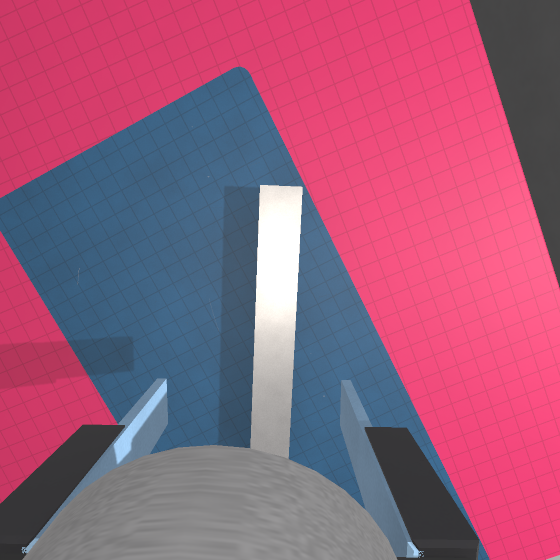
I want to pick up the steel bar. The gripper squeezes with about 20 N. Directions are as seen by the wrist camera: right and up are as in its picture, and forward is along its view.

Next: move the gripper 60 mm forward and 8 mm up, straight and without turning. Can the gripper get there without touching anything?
Yes

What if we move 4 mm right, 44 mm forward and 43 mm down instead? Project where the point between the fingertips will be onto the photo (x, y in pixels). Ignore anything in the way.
[266, 449]

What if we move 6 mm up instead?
[254, 387]
